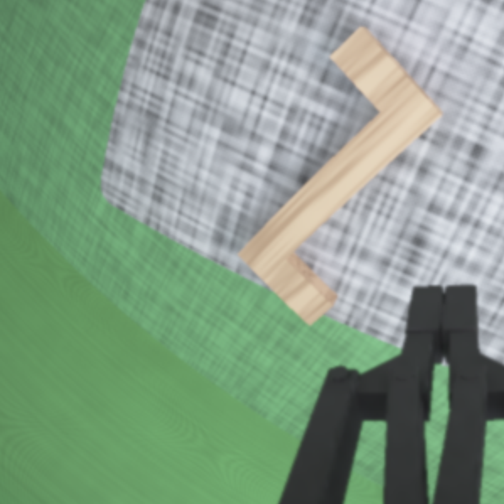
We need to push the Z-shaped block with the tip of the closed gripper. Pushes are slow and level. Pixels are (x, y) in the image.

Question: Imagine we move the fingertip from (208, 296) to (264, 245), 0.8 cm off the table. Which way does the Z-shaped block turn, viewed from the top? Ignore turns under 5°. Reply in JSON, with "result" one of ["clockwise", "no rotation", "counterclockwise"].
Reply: {"result": "no rotation"}
